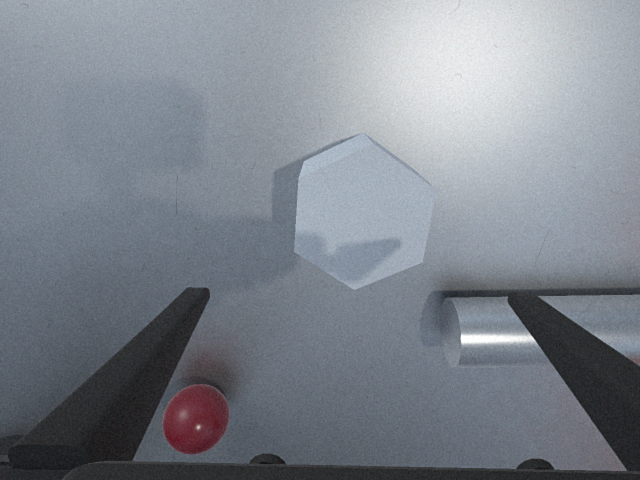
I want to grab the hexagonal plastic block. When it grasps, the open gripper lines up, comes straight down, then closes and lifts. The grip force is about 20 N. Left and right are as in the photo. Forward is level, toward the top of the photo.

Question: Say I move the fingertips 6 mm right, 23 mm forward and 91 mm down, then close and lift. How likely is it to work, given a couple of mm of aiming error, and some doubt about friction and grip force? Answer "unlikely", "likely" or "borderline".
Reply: borderline

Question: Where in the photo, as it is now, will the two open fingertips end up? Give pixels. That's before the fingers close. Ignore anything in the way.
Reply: (268, 161) and (446, 163)

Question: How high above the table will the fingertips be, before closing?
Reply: 24 mm
